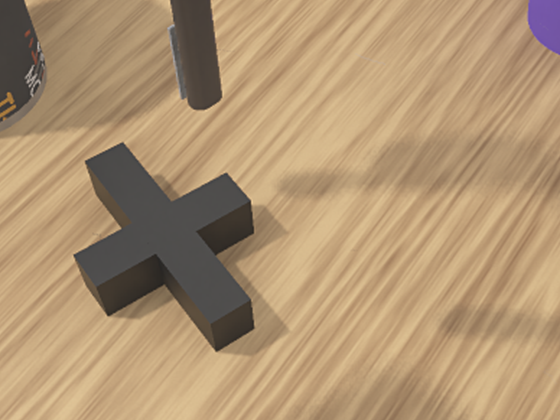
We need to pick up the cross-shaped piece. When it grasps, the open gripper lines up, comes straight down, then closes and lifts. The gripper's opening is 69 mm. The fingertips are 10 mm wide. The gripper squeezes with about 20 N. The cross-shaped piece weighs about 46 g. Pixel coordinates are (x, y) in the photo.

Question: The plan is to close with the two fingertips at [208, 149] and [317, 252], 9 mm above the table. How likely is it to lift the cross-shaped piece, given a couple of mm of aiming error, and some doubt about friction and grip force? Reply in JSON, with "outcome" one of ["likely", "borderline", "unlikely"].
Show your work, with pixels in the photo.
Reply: Way in: clear.
Between the pads: nothing. They close 2 mm to the side of it.
Answer: {"outcome": "unlikely"}
